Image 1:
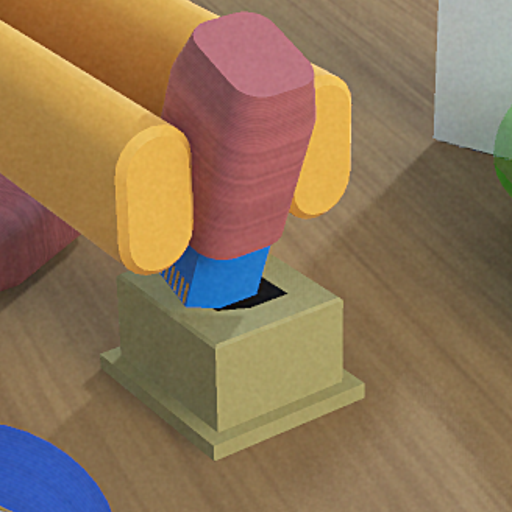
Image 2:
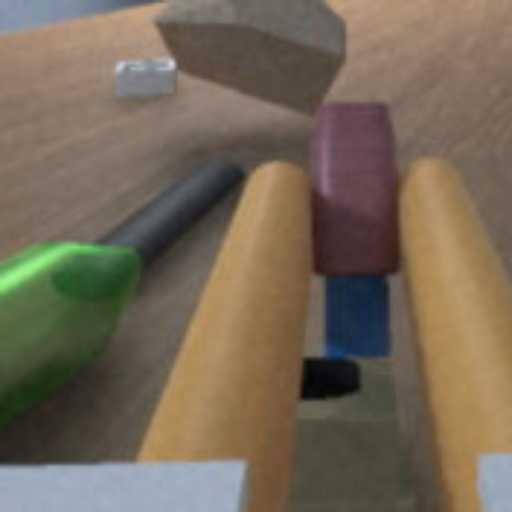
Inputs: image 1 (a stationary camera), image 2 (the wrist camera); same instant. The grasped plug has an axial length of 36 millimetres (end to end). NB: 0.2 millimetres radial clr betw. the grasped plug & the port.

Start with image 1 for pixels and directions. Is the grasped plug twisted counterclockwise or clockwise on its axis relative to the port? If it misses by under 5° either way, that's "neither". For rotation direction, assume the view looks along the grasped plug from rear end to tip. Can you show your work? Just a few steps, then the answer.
Across its tip, its midline runs from [166, 284] to [228, 262]
Matched to the port, that would run from [167, 284] to [228, 261]
So it's rolled about 0°
=> neither
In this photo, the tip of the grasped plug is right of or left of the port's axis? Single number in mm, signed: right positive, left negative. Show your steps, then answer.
Tip at [198, 273], port at [227, 285]
Gap along the axis ≈ 3.4 mm
Pushed straight in, it lands at [199, 297]
Its miss has a component of 28.9 px left
Scale that way ≈ 8.01 px/mm
Offset = 28.9 / 8.01 = 3.6 mm
=> -3.6
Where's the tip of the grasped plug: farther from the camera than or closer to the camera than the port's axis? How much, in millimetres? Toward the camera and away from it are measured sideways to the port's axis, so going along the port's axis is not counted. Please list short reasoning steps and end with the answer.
Image 1: tip at [198, 273], port at [227, 285]
Image 2: tip at [358, 353], port at [327, 377]
Let g be the gap along the axis, d the offset away from image 1's camera, and s the offset to the right in image 1
s ≈ -3.6 mm
In image 1 it looks 1.6 mm out along the axis: 0.87 g + 0.5 d = 1.6
In image 2 it looks 3.1 mm out along the axis: 0.88 g - 0.39 d + 0.28 s = 3.1
Solving: g = 3.4 mm, d = -2.8 mm
=> 2.8 mm closer
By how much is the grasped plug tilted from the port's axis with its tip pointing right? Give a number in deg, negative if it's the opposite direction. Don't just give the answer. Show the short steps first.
Tip at [198, 273]
30 mm back along its center line: [243, 92]
If it were straight, that would be at [190, 46]
The difference has a component of 51.3 px right
At about 8.85 px/mm, that's 51.3 / 8.85 = 5.8 mm
Its rear end leans asin(5.8 / 30) = 11° that way, so its tip points left
=> -11
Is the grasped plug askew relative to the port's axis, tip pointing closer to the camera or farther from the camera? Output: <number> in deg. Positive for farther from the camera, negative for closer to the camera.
18
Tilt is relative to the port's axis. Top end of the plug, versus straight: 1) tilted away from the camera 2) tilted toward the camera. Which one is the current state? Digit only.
2
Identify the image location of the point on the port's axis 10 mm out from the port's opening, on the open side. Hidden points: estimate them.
[225, 215]
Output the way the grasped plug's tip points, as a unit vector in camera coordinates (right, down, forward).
[-0.16, 0.68, 0.72]
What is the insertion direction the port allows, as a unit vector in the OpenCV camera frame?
[0.04, 0.88, 0.47]
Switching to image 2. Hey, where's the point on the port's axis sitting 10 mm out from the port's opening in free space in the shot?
[325, 313]
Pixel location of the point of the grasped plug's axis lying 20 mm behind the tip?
[355, 214]
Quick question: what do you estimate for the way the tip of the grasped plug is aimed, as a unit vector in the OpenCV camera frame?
[0.02, 0.99, -0.15]
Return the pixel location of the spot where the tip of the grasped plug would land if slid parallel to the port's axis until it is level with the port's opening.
[358, 375]
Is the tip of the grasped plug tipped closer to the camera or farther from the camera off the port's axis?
closer
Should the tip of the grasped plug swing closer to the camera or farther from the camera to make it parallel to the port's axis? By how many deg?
21° farther
